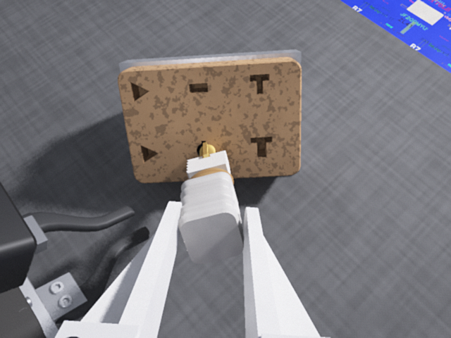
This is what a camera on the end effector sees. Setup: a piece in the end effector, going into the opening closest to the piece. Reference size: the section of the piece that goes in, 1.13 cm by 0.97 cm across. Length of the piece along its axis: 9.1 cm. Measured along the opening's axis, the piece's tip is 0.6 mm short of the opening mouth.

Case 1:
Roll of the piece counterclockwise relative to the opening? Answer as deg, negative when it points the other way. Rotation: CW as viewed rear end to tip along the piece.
+10

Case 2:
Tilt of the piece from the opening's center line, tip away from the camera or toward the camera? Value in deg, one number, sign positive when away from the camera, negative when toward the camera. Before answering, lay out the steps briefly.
If it were straight, the piece would be seen about 20° from end-on
It's seen about 23° from end-on
Its rear end leans 23 - 20 = 3° away from the camera, so its tip points toward the camera
Answer: -3

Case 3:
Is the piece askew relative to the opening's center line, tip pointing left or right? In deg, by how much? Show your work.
Tip at [207, 151]
50 mm back along its center line: [209, 190]
If it were straight, that would be at [201, 184]
The difference has a component of 9.5 px right
At about 1.99 px/mm, that's 9.5 / 1.99 = 4.8 mm
Its rear end leans asin(4.8 / 50) = 6° that way, so its tip points left
Answer: Left, 6 degrees
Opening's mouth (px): [204, 150]
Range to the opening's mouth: 23.2 cm
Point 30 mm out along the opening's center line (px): [200, 168]
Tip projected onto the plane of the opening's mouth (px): [207, 151]
